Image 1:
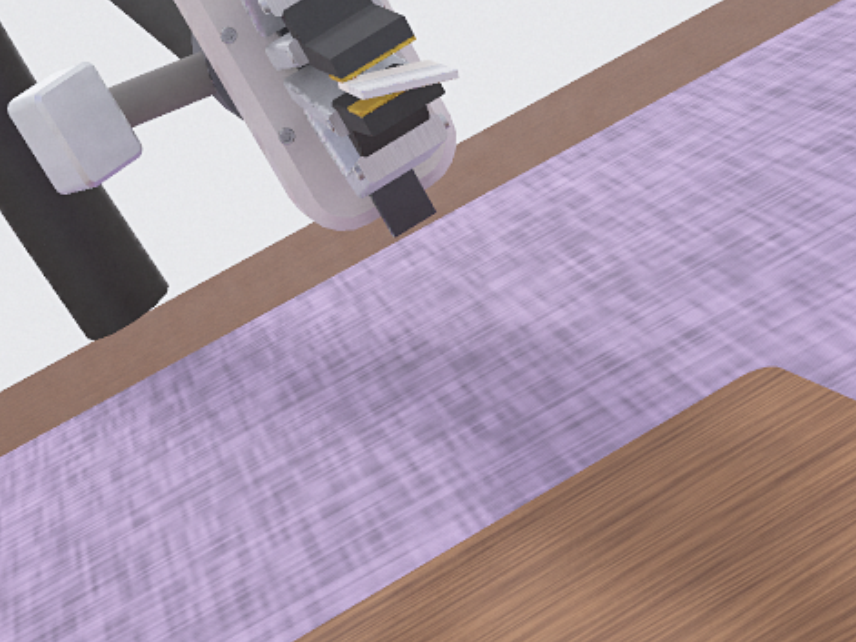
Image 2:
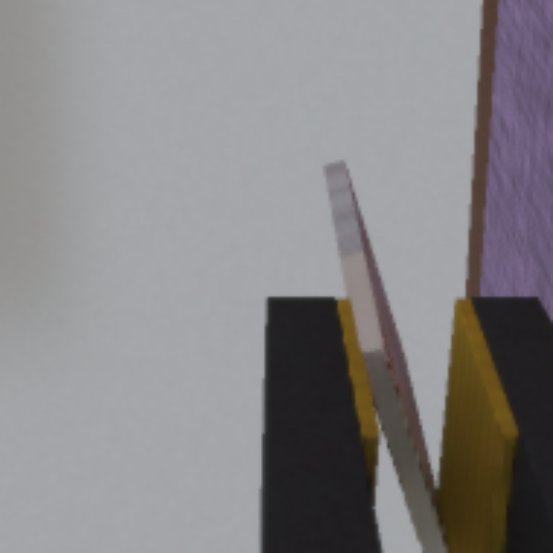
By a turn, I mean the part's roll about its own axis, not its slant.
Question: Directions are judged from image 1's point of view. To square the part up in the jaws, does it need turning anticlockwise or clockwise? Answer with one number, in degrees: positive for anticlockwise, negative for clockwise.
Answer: 18
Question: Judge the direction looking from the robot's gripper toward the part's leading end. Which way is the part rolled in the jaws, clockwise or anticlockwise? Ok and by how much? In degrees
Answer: 18 deg anticlockwise
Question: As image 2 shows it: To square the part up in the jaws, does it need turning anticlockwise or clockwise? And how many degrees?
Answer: 18 deg clockwise
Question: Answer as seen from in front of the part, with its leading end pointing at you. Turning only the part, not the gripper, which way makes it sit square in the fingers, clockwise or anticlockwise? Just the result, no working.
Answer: Anticlockwise
